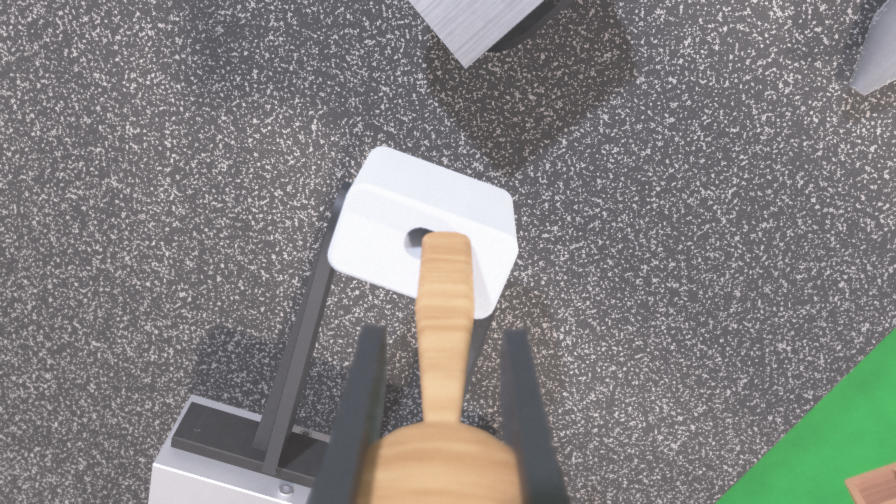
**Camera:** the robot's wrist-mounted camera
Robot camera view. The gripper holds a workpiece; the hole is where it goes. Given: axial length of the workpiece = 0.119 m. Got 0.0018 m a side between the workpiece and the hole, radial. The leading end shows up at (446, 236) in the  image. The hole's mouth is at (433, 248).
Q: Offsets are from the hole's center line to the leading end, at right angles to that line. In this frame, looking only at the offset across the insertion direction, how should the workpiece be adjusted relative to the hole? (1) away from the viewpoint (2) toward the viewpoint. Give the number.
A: 1
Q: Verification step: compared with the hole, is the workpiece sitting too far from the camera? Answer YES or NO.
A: NO
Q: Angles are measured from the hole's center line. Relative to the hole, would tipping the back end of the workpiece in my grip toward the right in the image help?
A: No
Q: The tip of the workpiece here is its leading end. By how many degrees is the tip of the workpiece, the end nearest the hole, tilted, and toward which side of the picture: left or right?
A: 2° to the left
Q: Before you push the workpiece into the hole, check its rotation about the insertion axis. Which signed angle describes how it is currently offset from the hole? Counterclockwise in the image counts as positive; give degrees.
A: +19°
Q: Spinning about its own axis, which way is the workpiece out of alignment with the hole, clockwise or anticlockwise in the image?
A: It's out anticlockwise.
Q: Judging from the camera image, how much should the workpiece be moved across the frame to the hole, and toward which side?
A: 2.7 mm toward the left
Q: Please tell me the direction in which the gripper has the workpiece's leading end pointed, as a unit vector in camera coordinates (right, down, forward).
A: [0.01, -0.37, 0.93]
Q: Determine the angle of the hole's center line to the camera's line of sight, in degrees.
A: 21°
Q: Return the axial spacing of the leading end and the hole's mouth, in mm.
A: 0.6 mm
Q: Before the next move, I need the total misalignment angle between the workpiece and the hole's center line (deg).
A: 2°
